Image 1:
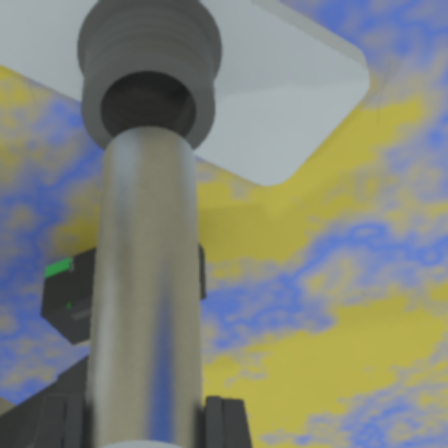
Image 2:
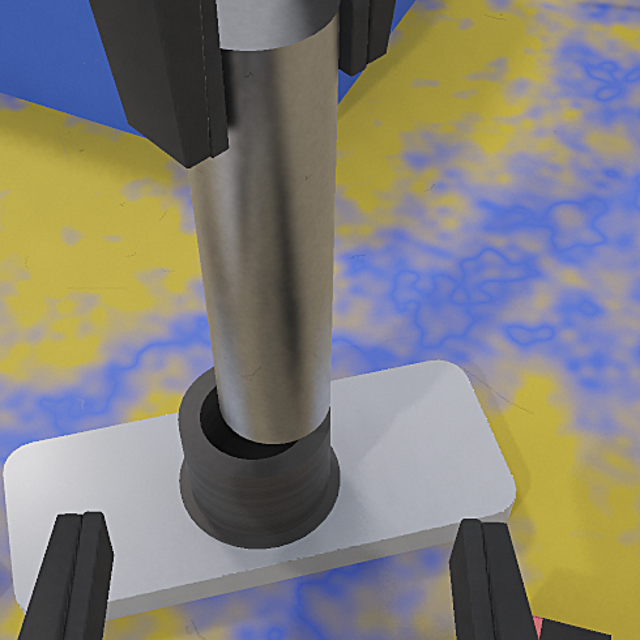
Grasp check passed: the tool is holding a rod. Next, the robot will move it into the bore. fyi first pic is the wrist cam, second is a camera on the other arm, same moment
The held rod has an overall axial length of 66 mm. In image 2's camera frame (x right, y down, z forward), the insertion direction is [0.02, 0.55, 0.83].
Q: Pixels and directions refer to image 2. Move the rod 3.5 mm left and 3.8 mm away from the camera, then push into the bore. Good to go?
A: Yes. It's already straight, so go ahead.

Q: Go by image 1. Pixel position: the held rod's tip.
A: [149, 164]

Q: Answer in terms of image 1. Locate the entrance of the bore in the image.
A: [148, 112]

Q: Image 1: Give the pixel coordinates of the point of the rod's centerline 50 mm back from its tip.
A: [144, 381]

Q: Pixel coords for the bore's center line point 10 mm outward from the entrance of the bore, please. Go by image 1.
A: [147, 146]

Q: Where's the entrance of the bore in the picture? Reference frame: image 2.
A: [254, 414]

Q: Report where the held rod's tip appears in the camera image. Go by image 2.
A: [274, 398]

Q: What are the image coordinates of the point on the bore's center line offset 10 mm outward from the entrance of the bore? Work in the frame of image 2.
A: [251, 376]

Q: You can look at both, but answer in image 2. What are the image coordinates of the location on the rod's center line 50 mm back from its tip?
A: [259, 130]

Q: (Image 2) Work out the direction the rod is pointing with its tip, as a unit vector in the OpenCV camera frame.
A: [0.02, 0.55, 0.83]

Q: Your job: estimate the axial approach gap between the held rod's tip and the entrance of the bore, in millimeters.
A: 8.8 mm

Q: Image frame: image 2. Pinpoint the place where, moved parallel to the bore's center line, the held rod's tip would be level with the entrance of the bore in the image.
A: [276, 431]

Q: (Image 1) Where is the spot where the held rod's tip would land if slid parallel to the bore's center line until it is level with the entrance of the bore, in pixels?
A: [149, 134]

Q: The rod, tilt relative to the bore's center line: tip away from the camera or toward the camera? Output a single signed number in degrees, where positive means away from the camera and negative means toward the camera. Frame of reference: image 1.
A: 0

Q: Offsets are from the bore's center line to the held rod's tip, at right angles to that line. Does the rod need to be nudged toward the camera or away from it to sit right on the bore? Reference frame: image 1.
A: Toward it
